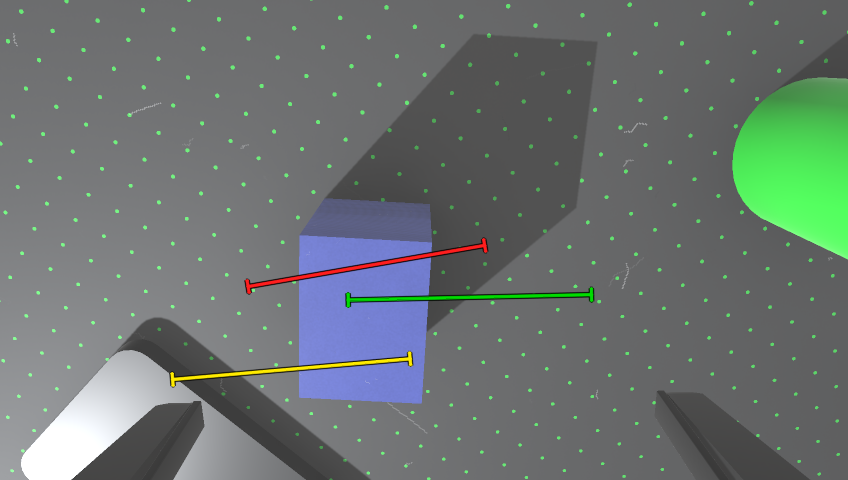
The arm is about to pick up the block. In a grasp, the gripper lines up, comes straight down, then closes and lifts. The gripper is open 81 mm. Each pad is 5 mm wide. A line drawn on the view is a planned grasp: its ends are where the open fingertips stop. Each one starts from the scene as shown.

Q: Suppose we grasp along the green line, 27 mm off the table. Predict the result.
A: A finger hits the block on the way in.

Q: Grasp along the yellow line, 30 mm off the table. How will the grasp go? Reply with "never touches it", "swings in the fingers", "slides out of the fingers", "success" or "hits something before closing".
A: hits something before closing
